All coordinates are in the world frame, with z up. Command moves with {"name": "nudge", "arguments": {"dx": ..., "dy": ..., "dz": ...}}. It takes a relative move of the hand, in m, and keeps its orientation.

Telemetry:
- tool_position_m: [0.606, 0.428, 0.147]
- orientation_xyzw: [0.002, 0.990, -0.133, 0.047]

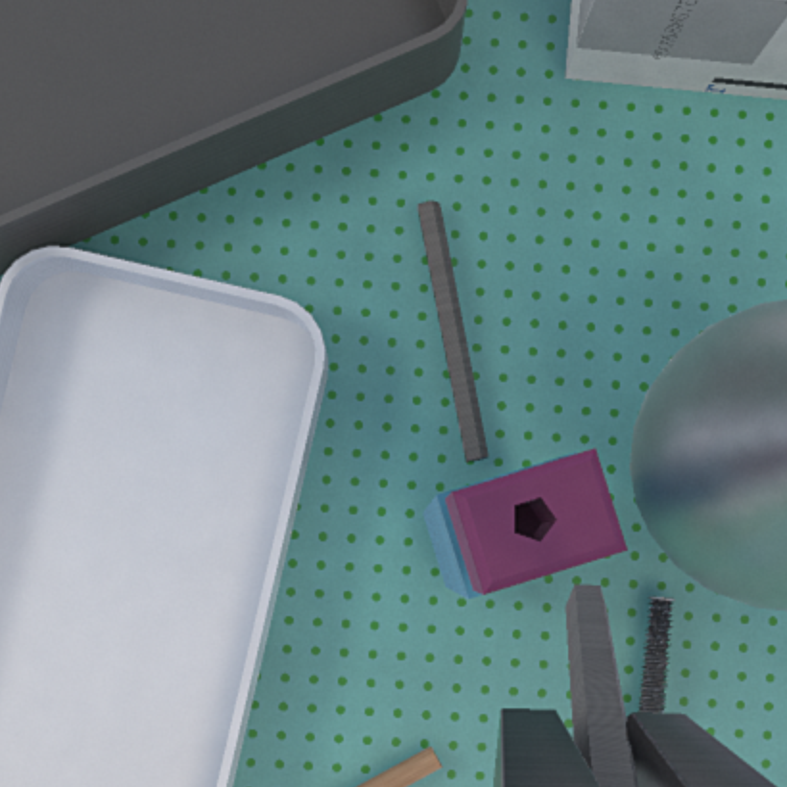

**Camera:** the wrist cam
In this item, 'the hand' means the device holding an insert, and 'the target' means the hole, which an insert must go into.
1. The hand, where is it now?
[0.606, 0.428, 0.147]
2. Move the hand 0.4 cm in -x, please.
{"name": "nudge", "arguments": {"dx": -0.004, "dy": 0.000, "dz": 0.000}}
